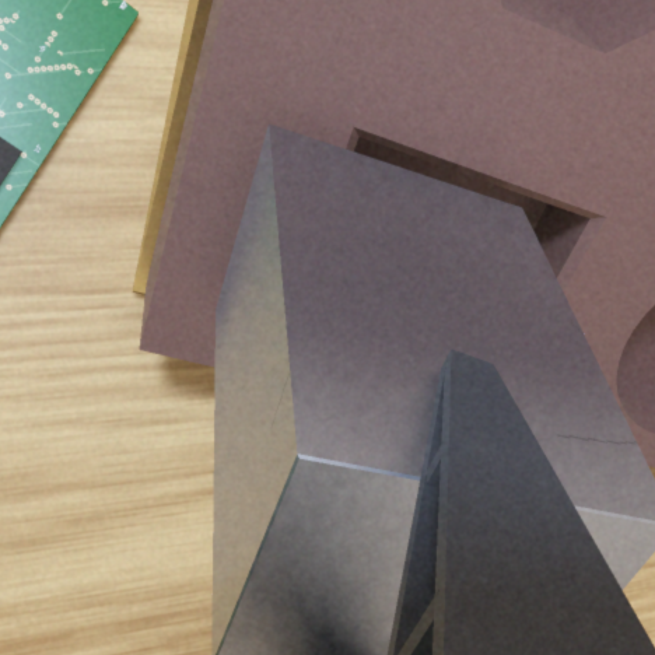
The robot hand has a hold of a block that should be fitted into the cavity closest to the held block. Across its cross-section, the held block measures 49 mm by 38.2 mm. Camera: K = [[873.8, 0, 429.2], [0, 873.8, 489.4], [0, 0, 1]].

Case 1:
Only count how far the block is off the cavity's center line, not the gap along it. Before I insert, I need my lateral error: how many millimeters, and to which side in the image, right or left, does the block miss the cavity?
13.5 mm, left

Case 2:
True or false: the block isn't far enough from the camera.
True

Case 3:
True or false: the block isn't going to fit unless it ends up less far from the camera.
False

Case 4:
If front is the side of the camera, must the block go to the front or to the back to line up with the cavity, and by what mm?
To the back, 11.3 mm.
